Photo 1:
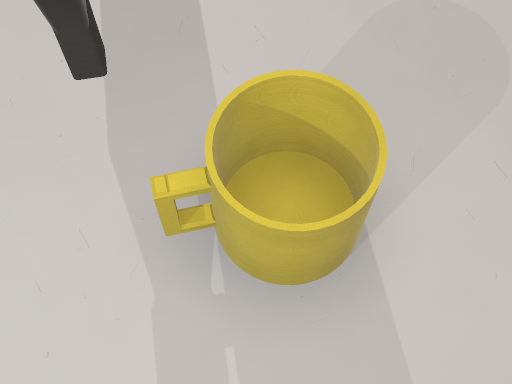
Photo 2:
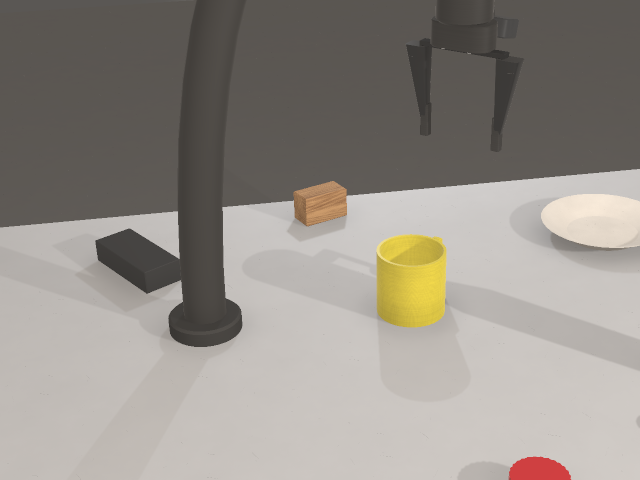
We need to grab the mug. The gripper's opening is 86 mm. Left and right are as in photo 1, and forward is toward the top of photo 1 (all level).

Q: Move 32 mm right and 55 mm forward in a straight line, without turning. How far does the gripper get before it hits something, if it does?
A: All the way
